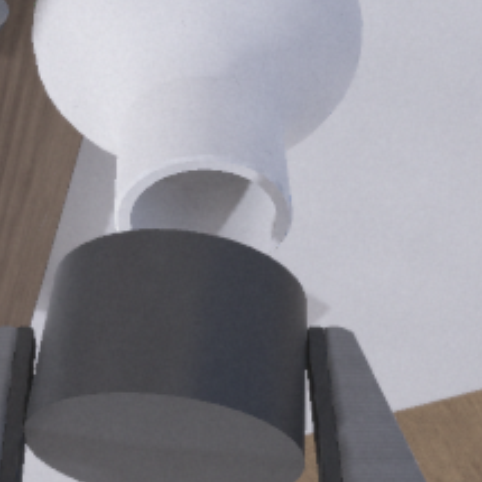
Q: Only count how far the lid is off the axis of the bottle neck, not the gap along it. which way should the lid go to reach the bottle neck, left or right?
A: right
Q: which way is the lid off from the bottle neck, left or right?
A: left
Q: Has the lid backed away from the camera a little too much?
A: No
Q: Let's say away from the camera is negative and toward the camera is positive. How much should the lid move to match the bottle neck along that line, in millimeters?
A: -11.1 mm
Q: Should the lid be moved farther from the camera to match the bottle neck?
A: Yes
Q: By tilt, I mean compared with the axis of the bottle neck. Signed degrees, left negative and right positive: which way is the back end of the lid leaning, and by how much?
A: -6.2°
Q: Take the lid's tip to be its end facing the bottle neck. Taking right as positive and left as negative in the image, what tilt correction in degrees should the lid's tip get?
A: -6.2°
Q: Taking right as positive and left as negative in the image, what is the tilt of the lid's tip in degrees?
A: 6.2°
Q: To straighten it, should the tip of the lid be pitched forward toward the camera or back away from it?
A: The tip should be pitched back away from the camera.
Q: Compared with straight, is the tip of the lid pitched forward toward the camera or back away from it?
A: The tip is pitched forward toward the camera.
